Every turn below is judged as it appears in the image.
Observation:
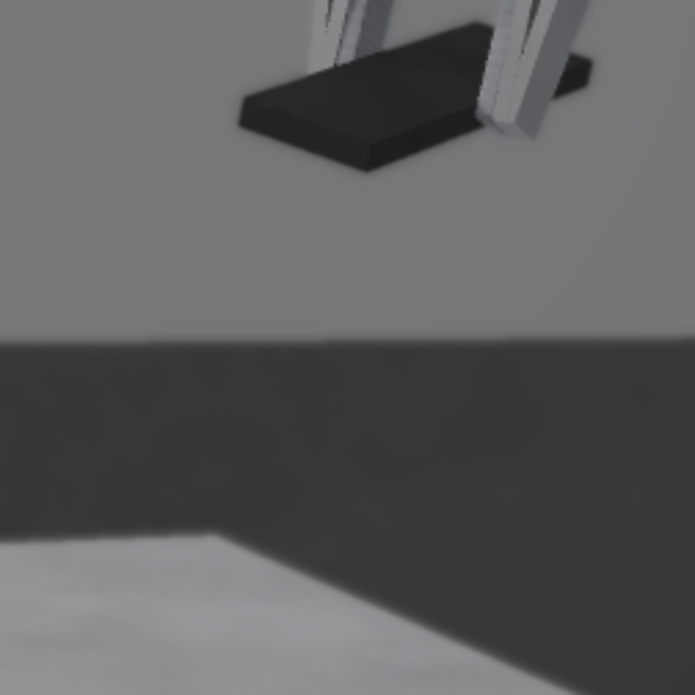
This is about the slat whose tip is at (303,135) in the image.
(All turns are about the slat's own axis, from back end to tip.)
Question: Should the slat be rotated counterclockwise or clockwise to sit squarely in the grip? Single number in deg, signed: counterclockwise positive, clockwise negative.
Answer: 12
